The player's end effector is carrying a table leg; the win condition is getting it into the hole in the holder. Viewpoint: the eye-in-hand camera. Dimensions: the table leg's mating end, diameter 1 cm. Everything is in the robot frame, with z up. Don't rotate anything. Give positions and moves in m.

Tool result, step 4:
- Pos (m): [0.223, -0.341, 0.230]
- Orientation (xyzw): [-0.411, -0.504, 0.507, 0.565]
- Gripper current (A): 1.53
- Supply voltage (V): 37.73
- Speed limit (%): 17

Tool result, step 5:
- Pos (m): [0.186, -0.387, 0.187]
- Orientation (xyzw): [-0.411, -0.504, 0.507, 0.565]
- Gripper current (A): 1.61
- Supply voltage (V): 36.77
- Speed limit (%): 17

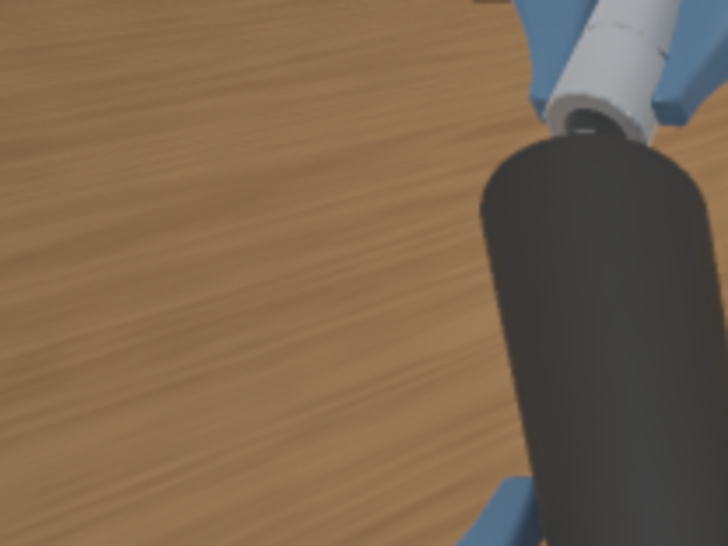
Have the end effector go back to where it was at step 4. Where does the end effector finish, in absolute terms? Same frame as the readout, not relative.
[0.223, -0.341, 0.230]
